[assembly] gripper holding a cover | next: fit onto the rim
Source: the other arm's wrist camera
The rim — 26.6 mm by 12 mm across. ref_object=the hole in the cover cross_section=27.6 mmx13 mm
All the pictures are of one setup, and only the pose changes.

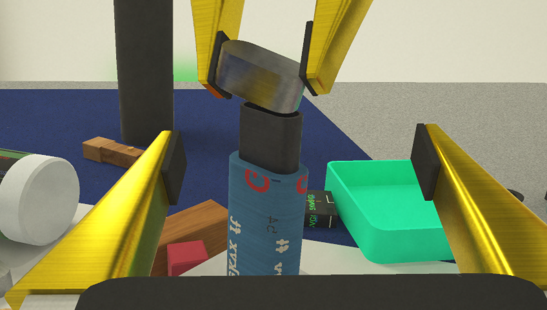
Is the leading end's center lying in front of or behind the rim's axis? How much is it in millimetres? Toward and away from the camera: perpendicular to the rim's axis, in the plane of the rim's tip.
6 mm in front
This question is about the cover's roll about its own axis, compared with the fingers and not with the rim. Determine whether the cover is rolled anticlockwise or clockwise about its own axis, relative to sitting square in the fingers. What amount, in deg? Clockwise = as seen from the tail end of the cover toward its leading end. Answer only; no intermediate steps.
1° anticlockwise
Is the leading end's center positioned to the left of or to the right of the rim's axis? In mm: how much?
6 mm left
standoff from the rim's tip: 7 mm

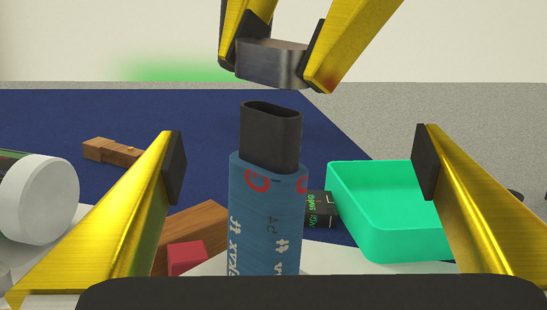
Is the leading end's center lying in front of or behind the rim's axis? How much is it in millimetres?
0 mm
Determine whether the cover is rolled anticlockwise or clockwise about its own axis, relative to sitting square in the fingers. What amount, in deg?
0°
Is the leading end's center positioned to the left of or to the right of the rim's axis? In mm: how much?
0 mm
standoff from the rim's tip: 11 mm

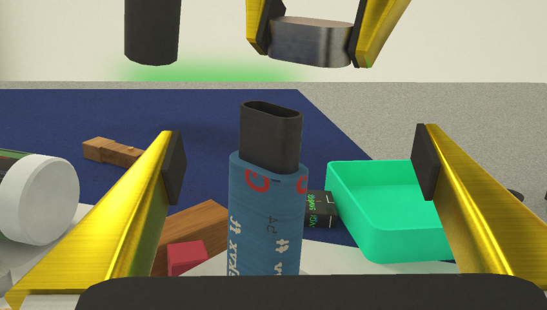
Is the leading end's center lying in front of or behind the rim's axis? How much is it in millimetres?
3 mm behind
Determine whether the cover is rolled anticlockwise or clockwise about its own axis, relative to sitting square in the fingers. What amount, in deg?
11° clockwise
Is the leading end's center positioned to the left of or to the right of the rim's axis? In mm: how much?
12 mm right
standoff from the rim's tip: 18 mm
